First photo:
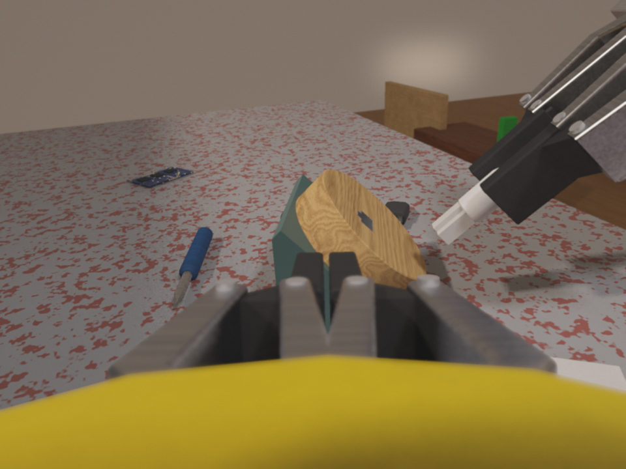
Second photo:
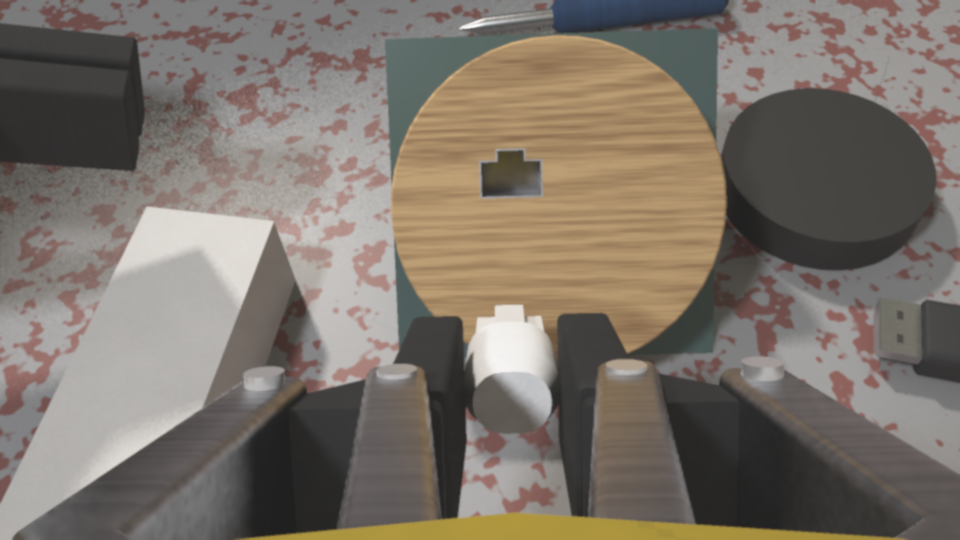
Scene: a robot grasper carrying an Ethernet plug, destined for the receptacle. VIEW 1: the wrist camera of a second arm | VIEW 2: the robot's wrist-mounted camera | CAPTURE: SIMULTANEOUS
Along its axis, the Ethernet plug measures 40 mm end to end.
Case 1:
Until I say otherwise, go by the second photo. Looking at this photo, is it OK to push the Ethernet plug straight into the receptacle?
No. Move the Ethernet plug 27.2 mm toward the top of the picture. Then push it straight in.
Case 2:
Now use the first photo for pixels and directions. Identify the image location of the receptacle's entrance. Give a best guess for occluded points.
(366, 221)
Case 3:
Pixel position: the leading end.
(440, 234)
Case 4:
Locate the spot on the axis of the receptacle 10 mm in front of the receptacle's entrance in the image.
(383, 206)
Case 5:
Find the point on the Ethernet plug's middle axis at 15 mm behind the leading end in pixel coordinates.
(467, 212)
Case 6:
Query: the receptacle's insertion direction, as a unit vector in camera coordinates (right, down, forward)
[-0.66, 0.65, 0.38]
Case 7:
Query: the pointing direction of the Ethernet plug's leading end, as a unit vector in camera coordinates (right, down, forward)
[-0.66, 0.65, 0.38]
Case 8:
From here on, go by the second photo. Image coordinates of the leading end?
(509, 334)
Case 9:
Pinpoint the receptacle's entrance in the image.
(511, 178)
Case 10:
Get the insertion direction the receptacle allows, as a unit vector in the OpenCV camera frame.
[0.03, -0.17, 0.99]
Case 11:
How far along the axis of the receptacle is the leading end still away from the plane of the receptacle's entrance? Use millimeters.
18.3 mm
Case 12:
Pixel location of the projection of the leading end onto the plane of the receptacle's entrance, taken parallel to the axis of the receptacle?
(509, 312)
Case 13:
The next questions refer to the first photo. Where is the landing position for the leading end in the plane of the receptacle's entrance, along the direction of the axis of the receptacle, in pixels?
(409, 260)
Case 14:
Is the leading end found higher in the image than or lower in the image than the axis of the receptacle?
lower
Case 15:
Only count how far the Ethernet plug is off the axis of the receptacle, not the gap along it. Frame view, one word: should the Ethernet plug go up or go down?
up
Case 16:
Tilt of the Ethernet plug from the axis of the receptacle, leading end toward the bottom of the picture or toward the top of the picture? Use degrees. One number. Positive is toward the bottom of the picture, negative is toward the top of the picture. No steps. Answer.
-0.1
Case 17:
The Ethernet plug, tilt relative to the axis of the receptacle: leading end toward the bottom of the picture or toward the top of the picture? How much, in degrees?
up, 0.1°
